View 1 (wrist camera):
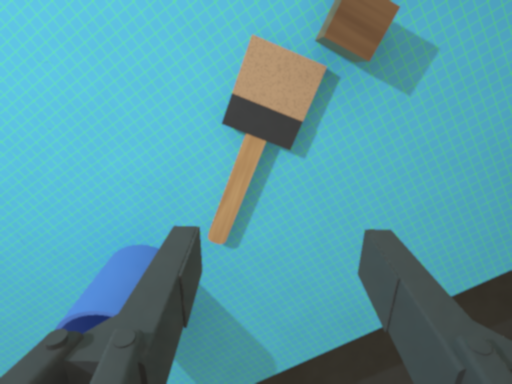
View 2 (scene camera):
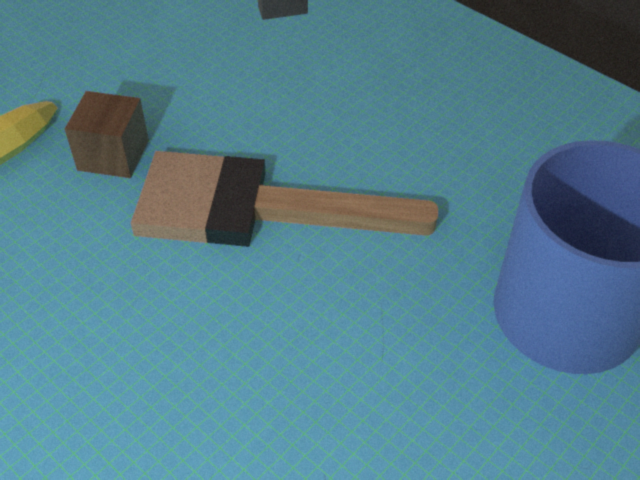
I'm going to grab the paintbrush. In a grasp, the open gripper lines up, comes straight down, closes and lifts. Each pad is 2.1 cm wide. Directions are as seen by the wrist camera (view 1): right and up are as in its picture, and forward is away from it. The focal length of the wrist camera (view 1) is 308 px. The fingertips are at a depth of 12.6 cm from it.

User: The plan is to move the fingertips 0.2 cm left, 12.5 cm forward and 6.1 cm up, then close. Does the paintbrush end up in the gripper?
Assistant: No.

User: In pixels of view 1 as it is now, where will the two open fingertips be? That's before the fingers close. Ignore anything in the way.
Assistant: (226, 145) and (306, 146)

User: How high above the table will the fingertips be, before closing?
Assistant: 2.2 cm

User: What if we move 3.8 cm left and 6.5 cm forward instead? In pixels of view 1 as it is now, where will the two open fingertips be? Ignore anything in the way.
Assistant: (159, 229) and (264, 231)

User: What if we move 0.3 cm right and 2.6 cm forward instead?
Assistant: (216, 239) and (348, 242)
